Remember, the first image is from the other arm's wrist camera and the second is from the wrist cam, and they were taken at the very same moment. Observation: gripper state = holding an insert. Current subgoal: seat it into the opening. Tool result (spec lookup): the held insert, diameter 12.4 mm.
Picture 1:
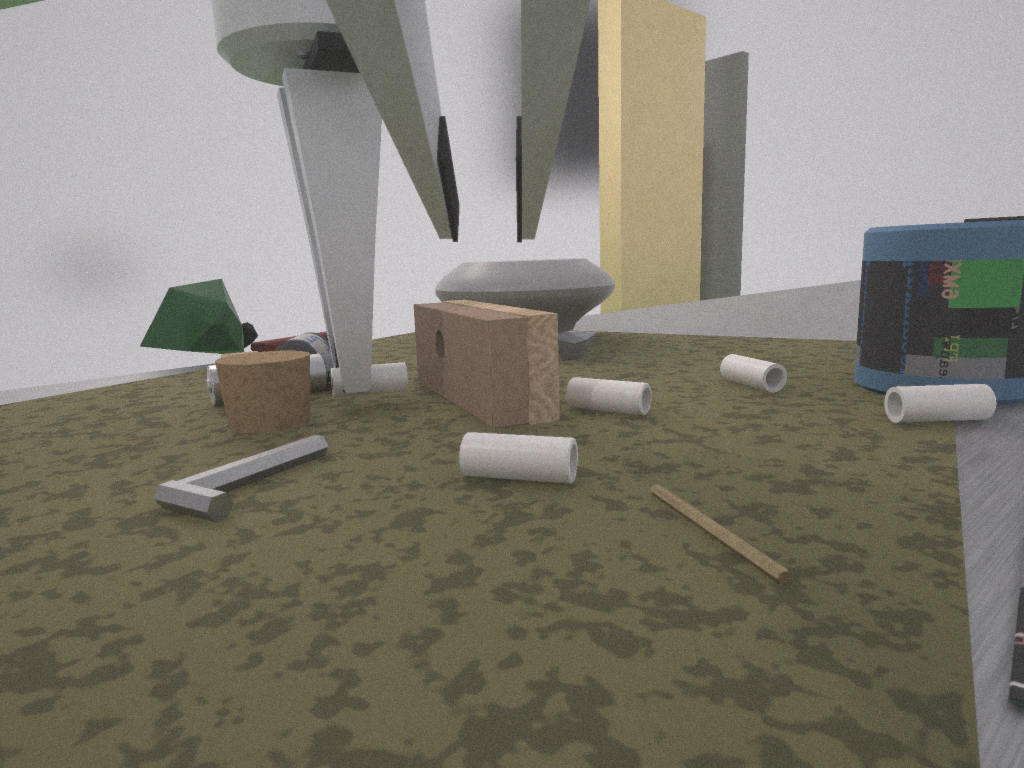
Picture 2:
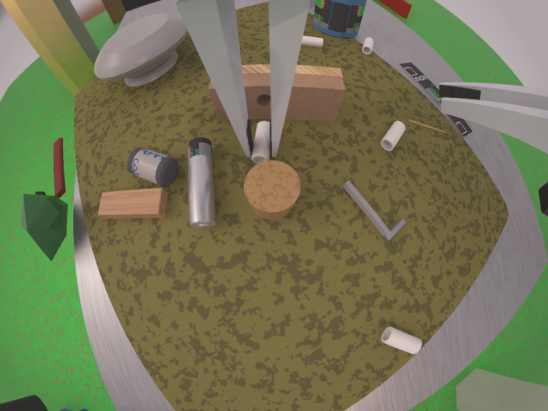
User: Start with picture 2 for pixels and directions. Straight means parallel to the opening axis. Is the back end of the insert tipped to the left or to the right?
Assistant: left
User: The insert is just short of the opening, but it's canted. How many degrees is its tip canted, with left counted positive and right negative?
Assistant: -5°
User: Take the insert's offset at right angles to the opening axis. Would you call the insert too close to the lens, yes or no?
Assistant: No
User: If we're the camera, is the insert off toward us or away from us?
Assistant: away from us
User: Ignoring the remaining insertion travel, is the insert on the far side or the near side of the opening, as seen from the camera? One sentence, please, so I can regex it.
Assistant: It is on the far side.
